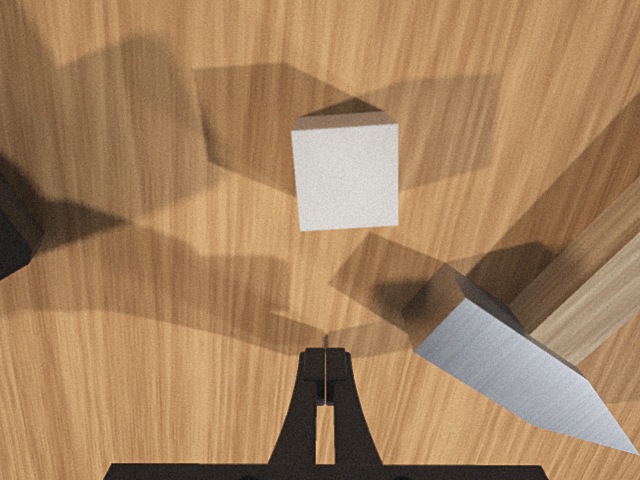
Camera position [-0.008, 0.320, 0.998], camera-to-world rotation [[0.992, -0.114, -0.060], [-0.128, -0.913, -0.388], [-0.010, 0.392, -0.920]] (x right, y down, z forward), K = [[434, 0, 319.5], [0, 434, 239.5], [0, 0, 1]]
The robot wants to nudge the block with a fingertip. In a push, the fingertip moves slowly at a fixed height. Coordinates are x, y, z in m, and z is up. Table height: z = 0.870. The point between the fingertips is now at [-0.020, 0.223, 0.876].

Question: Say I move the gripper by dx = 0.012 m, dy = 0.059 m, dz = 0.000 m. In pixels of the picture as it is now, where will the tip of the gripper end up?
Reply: [341, 193]

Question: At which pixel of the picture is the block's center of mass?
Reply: [344, 168]

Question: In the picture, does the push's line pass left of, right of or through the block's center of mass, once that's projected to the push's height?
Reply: Through it

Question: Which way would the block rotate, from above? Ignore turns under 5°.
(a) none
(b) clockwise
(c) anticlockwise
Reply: a
